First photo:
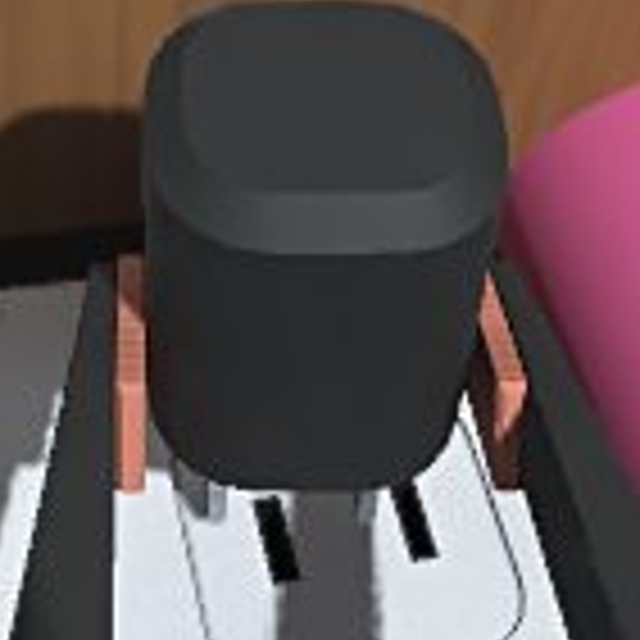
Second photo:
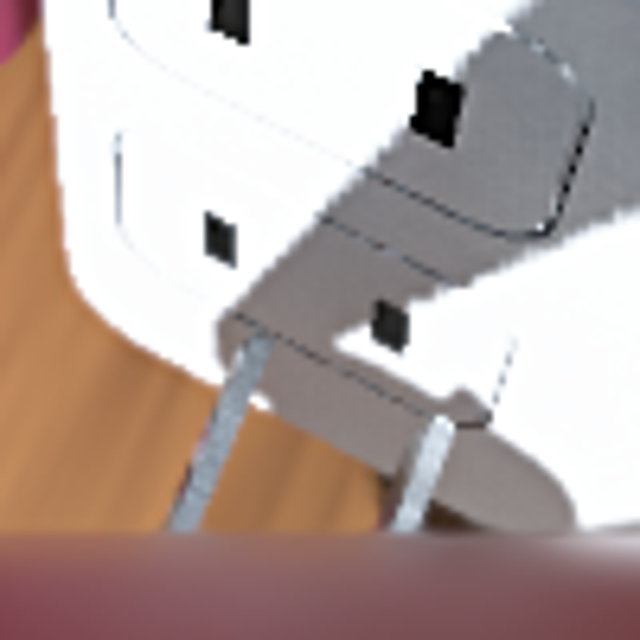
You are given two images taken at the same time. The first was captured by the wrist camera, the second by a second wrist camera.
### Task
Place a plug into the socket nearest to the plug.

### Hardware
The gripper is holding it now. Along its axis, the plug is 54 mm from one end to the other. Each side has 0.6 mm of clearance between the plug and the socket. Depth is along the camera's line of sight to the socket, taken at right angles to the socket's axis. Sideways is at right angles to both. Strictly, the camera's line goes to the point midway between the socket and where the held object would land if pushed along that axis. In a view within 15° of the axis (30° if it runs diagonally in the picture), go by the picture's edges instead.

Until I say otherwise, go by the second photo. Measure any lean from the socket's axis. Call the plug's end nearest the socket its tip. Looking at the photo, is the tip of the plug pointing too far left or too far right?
It's pointing too far left.
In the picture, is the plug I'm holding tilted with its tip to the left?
Yes
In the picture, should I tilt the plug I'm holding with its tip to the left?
No
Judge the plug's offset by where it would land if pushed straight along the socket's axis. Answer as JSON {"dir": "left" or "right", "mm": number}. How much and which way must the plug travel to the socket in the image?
{"dir": "left", "mm": 5.6}
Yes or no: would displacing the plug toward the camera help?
Yes
